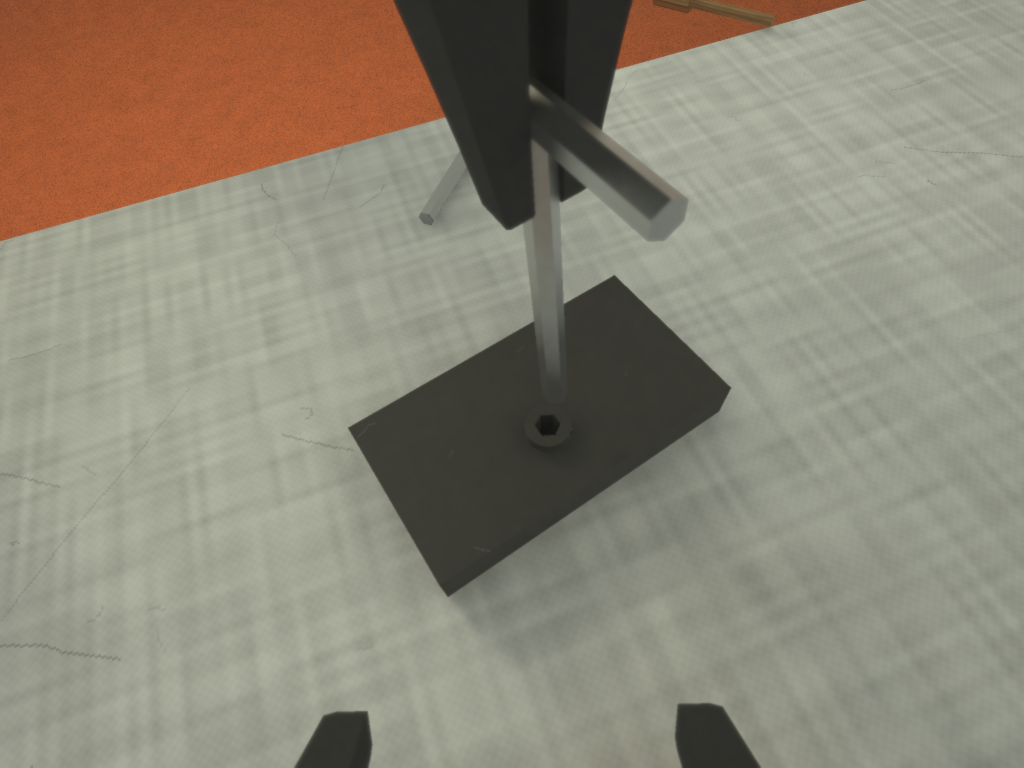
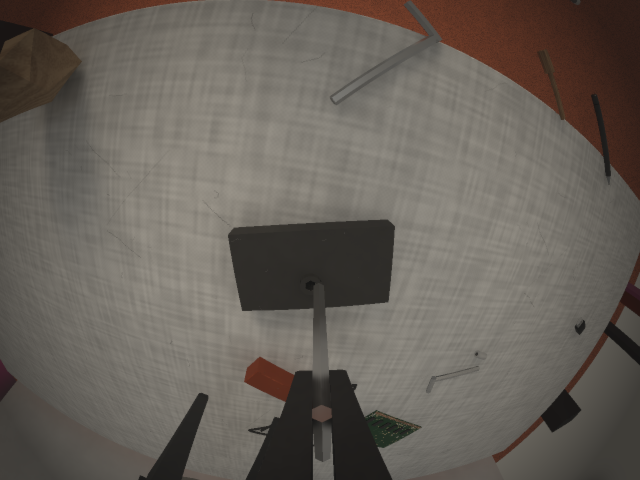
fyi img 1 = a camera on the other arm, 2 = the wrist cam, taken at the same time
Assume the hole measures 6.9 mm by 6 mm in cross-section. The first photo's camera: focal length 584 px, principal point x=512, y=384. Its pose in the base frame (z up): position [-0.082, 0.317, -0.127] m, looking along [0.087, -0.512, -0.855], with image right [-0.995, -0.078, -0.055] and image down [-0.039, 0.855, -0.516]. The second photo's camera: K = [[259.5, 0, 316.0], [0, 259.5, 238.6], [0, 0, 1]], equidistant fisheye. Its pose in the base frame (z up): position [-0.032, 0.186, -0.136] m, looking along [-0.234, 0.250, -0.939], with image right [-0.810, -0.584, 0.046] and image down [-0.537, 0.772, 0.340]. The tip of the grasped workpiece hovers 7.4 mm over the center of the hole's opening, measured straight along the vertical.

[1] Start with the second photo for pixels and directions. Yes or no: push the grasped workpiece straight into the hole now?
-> No. Tilt the grasped workpiece's rear end 2 deg right, pivoting on its leading end. Shift the grasped workpiece 4 mm left and 3 mm away from the camera. Then slide it straight in.
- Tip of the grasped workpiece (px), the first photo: x=554, y=394
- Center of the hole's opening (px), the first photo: x=547, y=424
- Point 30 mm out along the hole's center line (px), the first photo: x=547, y=362
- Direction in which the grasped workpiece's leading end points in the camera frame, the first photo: [0.10, 0.51, 0.85]
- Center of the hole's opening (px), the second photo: x=310, y=285
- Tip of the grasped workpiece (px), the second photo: x=318, y=287
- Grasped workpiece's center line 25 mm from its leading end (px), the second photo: x=319, y=313
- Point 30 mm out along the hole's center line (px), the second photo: x=312, y=317
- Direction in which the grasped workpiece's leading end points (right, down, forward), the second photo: [0.00, -0.32, 0.95]
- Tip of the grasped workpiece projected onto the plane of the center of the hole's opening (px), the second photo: x=318, y=281
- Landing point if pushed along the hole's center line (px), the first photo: x=554, y=408
